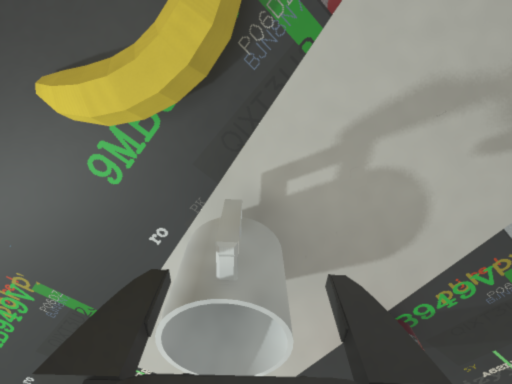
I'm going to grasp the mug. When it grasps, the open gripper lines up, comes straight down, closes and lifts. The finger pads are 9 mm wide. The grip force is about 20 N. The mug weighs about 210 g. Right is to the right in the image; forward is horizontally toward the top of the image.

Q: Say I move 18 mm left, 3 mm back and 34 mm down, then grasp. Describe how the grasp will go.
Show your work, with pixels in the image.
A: Open fingertips: (159, 237) and (285, 242)
Their height above the table: 45 mm
Way in: clear.
The fingers overlap it by 23 mm from their tips.
Width at the pads: 11 mm
Once gripped, the pads press on it head-on.
Weight: about 210 g
Center of mass: (231, 279), 48 mm horizontally from the middle of where it's gripped
The pads can hold that.
Answer: It's held firmly, and lifts cleanly.

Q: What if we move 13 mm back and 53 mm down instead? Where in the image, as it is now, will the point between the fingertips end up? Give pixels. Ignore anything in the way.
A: (251, 233)

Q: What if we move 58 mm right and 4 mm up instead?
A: (365, 284)

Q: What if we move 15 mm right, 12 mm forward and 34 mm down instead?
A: (275, 220)

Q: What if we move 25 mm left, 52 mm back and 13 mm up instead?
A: (205, 362)

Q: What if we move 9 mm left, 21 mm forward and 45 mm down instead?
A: (236, 198)

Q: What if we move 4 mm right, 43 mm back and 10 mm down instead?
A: (256, 314)

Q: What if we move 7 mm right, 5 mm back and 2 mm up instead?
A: (262, 287)

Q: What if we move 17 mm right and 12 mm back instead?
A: (281, 293)
